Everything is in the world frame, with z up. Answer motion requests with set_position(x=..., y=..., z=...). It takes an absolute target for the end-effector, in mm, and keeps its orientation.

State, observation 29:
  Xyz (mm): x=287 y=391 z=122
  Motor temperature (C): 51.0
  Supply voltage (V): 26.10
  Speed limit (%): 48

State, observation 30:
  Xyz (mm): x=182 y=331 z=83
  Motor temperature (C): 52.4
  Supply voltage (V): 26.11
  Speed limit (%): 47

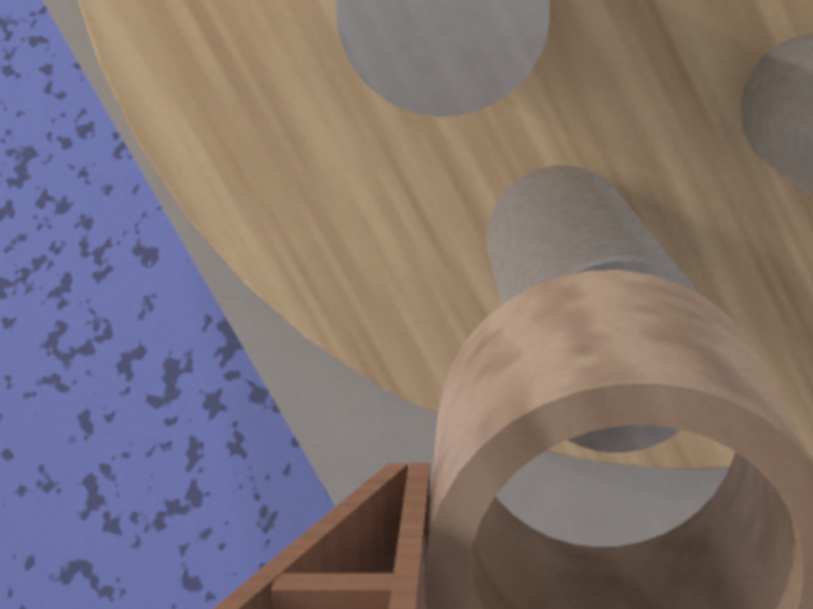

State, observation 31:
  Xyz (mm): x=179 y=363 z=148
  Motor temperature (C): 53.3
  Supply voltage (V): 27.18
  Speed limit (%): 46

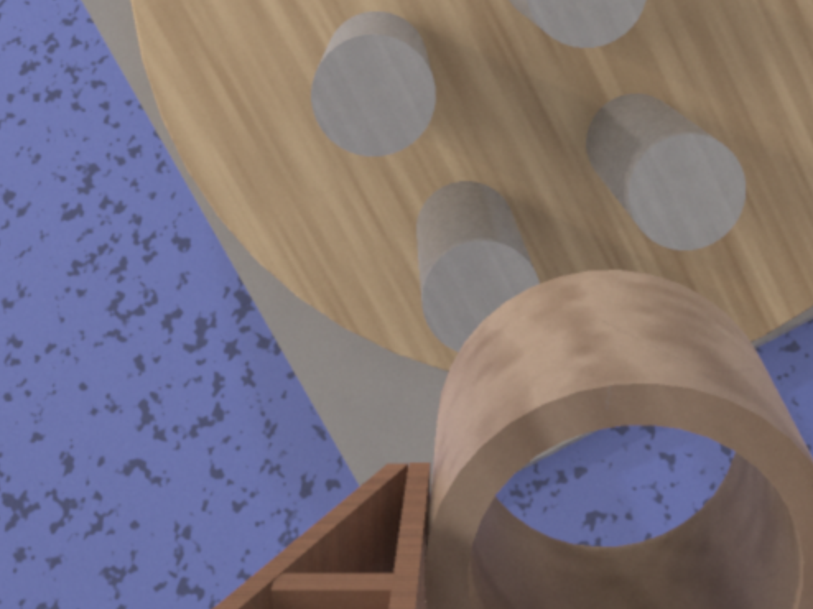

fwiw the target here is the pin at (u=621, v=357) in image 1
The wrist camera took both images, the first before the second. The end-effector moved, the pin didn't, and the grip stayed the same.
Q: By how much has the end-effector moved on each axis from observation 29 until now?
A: x=-108 y=-28 z=26
